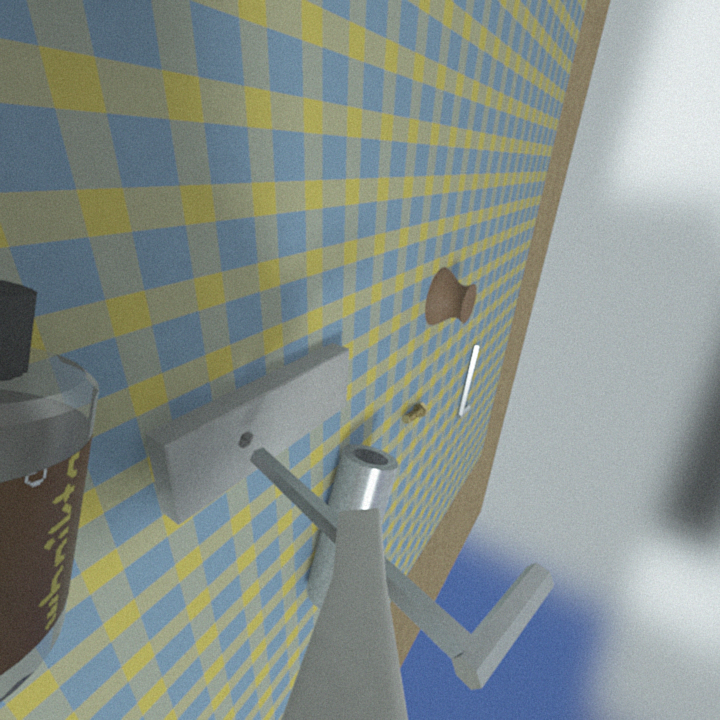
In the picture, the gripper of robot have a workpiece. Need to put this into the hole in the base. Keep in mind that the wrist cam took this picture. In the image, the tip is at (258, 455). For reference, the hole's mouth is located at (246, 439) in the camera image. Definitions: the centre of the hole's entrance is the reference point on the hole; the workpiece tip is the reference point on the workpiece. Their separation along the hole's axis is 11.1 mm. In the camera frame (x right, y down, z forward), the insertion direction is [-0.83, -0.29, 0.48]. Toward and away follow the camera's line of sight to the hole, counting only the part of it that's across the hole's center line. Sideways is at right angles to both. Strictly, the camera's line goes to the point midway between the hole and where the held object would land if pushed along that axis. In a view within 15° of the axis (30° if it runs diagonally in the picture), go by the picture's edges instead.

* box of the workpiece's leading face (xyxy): [249, 447, 266, 464]
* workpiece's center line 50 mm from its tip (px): (379, 570)
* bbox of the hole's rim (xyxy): [239, 430, 253, 448]
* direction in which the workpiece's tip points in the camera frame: [-0.68, -0.33, 0.66]
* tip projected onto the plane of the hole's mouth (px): (232, 441)
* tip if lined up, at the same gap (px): (271, 453)

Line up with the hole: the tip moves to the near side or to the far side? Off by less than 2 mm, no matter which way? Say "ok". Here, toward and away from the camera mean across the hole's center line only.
far side

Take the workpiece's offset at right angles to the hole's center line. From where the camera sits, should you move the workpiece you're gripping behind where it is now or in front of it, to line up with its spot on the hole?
Behind

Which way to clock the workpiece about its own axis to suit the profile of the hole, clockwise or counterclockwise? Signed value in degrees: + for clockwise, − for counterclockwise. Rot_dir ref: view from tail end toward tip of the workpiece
-2.1

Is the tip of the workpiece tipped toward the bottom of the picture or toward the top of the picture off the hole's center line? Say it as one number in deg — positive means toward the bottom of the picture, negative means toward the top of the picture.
-8.9

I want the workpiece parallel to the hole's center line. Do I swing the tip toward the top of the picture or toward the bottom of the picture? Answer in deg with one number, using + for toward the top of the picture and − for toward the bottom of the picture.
-8.9

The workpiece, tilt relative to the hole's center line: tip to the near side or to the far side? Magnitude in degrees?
far side, 10.0°

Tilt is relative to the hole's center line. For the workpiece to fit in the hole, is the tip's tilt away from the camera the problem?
Yes
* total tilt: 13.4°
